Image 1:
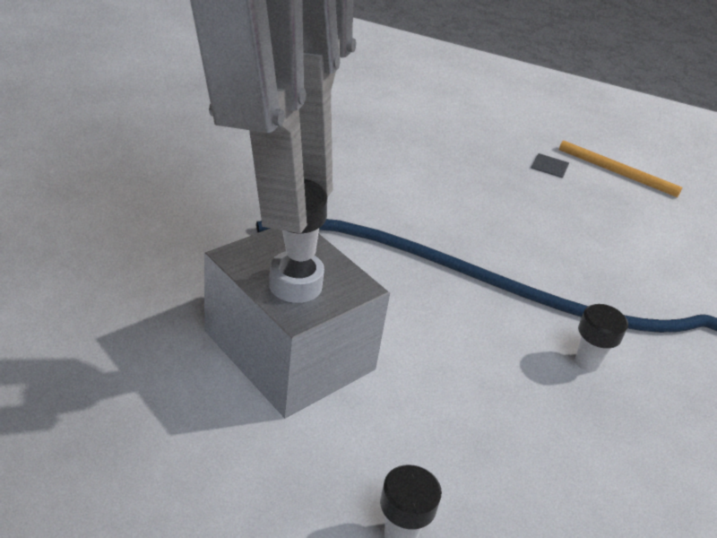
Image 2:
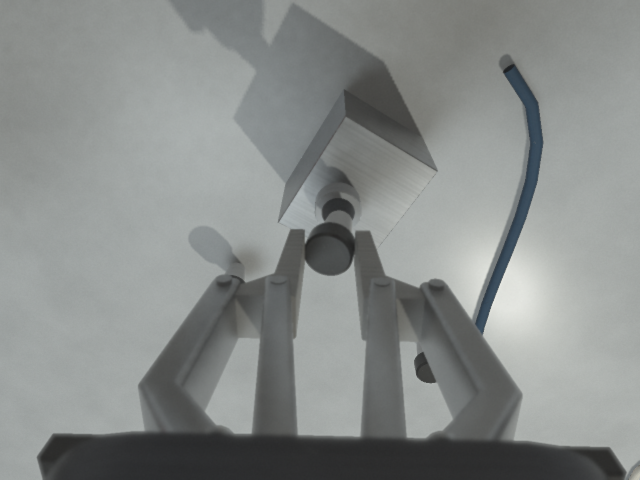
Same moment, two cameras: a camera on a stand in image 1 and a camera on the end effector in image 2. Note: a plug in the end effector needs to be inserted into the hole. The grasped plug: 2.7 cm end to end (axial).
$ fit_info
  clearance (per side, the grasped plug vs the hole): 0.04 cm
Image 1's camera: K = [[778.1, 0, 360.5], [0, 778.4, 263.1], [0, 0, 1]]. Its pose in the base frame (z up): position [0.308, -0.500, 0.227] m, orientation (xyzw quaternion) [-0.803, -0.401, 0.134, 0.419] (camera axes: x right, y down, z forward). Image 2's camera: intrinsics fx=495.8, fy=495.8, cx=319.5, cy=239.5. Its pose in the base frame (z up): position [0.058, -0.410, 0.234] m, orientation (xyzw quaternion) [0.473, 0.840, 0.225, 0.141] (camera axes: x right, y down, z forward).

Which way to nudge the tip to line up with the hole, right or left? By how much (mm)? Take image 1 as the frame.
left, 1 mm
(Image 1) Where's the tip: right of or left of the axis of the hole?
right
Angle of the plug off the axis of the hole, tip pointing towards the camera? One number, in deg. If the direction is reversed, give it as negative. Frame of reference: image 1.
-9
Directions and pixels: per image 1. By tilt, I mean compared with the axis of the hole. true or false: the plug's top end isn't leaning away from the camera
true
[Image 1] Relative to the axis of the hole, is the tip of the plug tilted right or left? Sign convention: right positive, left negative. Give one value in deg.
4
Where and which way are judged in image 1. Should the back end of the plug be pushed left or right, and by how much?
Right, 4°
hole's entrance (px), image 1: (297,266)
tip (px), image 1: (300,250)
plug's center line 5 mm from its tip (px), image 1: (300,240)
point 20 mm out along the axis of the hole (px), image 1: (301,221)
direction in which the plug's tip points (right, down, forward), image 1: [-0.04, 0.68, 0.73]
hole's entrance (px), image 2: (338,212)
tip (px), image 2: (339,222)
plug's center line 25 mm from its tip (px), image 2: (328,253)
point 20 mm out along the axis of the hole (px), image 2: (338,237)
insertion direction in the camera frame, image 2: [0.02, -0.51, 0.86]
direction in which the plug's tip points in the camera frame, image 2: [0.20, -0.48, 0.85]
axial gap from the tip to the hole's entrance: 7 mm
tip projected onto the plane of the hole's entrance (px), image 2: (339,214)
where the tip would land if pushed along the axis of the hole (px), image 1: (299,265)
